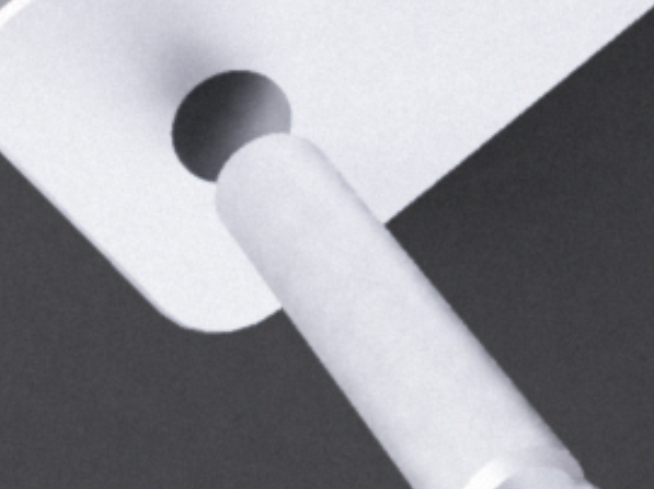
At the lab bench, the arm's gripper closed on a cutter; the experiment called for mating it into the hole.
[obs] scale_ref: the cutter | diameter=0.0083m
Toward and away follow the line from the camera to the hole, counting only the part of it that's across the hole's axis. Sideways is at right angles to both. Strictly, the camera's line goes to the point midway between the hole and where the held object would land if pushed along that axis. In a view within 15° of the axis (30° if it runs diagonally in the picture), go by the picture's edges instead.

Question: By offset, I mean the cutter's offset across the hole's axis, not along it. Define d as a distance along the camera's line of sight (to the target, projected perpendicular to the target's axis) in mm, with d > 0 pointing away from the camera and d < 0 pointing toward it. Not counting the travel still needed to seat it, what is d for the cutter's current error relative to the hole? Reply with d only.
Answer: 1
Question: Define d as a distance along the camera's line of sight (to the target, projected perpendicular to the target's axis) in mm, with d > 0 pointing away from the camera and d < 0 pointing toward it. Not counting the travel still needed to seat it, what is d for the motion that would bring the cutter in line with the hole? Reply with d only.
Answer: -1
